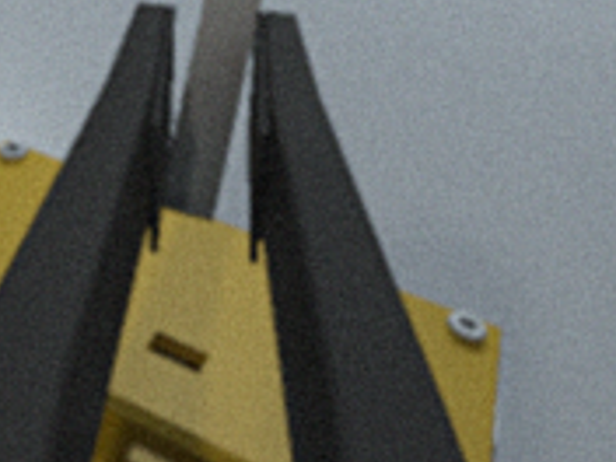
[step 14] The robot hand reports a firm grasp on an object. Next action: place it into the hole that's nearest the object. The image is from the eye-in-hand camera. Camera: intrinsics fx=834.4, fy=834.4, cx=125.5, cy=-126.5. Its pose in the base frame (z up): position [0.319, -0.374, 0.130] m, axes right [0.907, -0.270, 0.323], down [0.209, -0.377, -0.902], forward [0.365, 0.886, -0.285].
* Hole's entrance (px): (177, 351)
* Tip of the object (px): (185, 212)
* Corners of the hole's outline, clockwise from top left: (156, 330), (210, 354), (199, 374), (144, 348)
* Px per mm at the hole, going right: 6.5
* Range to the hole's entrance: 14.9 cm
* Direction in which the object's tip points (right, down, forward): [-0.23, 0.97, -0.07]
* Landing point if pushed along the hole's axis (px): (163, 370)
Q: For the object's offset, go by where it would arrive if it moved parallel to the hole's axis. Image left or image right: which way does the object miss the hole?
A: Image left
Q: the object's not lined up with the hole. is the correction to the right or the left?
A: to the right
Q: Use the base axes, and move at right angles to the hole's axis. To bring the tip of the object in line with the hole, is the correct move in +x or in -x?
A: +x
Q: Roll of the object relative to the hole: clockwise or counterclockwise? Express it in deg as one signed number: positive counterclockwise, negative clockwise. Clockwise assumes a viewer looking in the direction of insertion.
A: 20
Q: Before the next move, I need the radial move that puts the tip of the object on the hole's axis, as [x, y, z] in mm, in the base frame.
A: [3.5, 3.2, 0.1]
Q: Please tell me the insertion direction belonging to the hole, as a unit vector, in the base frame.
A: [0.17, -0.17, -0.97]
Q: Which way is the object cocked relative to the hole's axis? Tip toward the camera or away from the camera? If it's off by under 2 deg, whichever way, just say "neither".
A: Toward
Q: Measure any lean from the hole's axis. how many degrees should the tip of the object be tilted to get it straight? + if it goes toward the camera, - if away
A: -16°
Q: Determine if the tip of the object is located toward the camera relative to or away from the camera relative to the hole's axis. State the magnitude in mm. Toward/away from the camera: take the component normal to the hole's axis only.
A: Toward, 4.4 mm
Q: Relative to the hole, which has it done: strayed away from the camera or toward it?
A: toward
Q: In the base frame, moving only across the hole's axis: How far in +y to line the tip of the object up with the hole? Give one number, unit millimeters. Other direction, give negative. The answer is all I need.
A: 3.2
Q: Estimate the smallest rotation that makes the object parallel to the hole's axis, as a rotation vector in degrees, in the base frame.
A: [12, -11, 4]
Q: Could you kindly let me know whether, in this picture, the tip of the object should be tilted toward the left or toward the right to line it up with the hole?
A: The tip should be tilted toward the right.
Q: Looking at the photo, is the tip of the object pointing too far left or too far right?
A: It's pointing too far left.
